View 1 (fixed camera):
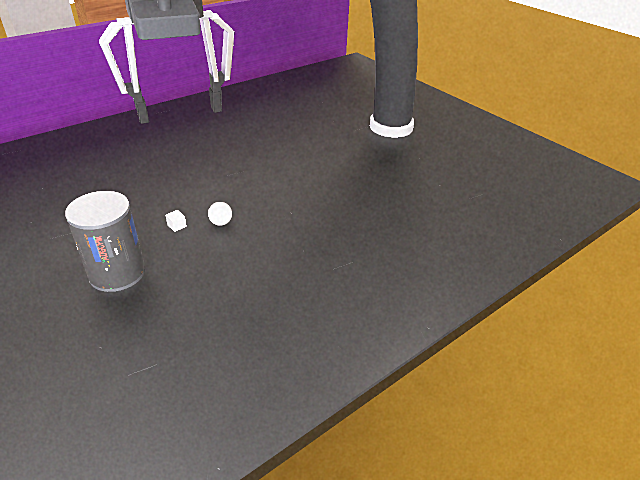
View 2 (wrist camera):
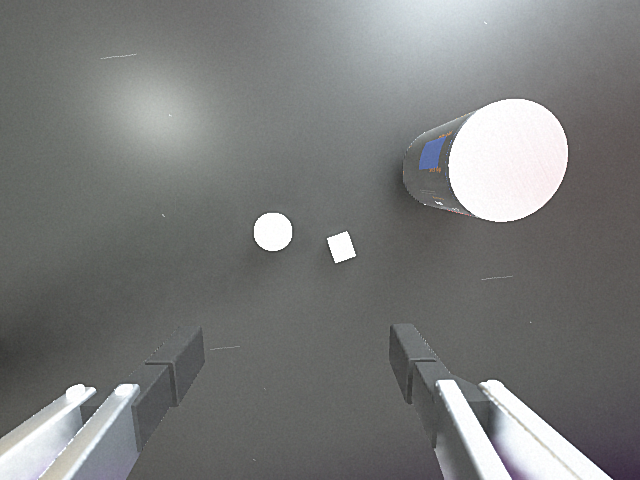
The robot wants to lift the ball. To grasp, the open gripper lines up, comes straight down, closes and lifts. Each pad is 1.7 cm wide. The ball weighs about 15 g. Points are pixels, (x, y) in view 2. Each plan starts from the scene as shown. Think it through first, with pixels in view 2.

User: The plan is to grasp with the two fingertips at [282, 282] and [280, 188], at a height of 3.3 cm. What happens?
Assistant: Way in: clear.
The fingers overlap it by 0.3 cm from their tips.
They meet a corner or a slope.
That's too steep for friction to hold.
Answer: It slips out of the fingers as they lift.

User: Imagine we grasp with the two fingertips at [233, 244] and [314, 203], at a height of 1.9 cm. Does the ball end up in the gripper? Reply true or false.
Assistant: Way in: clear.
The fingers overlap it by 1.7 cm from their tips.
Width at the pads: 3.5 cm
Once gripped, the pads press on it about 10° from head-on.
Weight: about 15 g
Center of mass: [273, 231], 0.6 cm horizontally from the middle of where it's gripped
The pads can hold that.
Answer: true

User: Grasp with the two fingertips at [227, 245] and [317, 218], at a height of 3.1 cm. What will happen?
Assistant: Way in: clear.
The fingers overlap it by 0.5 cm from their tips.
They meet a corner or a slope.
That's too steep for friction to hold.
Answer: It slips out of the fingers as they lift.

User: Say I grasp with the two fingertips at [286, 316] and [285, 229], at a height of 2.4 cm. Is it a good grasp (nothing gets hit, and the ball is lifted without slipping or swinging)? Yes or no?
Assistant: Way in: a finger hits the ball at [274, 230].
Answer: No

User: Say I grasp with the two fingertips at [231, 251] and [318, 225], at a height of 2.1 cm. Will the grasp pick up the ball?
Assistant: Way in: clear.
The fingers overlap it by 1.5 cm from their tips.
Width at the pads: 3.4 cm
Once gripped, the pads press on it about 10° from head-on.
Weight: about 15 g
Center of mass: [273, 231], 0.6 cm horizontally from the middle of where it's gripped
The pads can hold that.
Answer: Yes.
